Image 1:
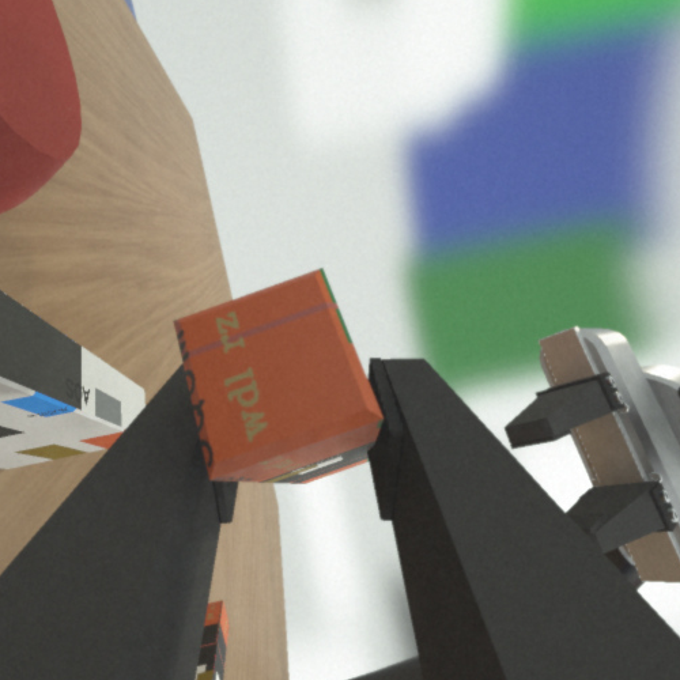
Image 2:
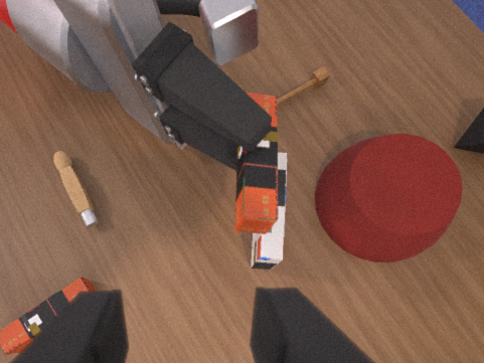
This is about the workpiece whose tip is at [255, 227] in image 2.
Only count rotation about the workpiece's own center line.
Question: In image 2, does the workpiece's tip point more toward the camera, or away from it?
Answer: Toward

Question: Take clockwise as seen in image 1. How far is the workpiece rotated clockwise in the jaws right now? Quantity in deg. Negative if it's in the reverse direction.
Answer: -17

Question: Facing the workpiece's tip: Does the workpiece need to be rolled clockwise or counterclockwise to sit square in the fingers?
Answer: Counterclockwise

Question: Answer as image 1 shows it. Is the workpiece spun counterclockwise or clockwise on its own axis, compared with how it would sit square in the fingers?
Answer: Counterclockwise
